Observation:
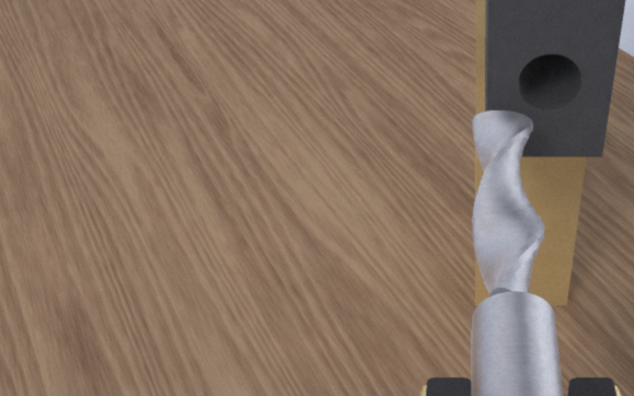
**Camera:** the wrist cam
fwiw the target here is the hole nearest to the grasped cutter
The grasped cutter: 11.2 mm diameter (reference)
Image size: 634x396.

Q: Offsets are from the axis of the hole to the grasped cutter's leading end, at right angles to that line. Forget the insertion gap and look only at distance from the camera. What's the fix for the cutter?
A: Move it toward the camera.
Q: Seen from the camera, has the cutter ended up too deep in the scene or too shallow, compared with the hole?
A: Too deep
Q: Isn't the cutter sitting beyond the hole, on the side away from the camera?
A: Yes
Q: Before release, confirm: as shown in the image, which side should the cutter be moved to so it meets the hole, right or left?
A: Right
